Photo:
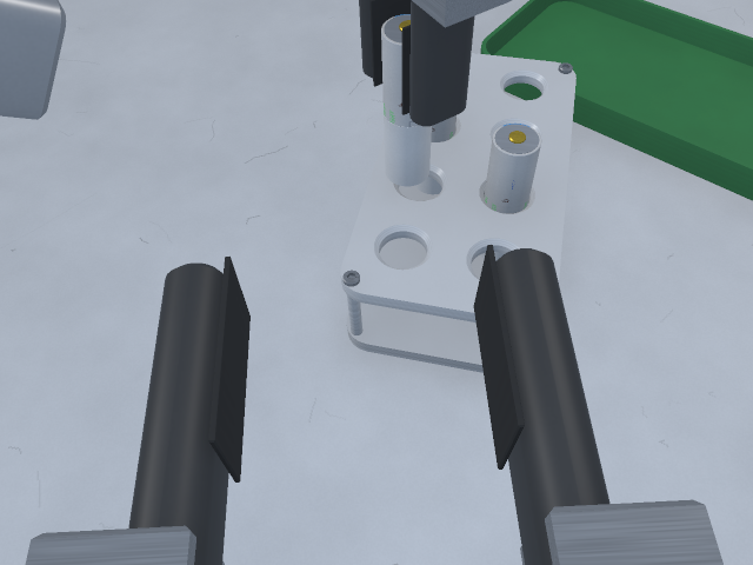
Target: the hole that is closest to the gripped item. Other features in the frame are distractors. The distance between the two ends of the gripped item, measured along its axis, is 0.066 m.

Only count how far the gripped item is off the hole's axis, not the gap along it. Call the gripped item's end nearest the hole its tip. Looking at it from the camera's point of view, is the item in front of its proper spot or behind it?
front
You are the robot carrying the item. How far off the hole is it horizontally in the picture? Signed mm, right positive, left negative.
-5.5 mm
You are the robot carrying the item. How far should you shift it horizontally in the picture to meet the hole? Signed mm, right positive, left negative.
+5.5 mm
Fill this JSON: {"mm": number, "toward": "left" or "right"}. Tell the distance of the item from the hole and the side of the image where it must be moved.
{"mm": 5.5, "toward": "right"}
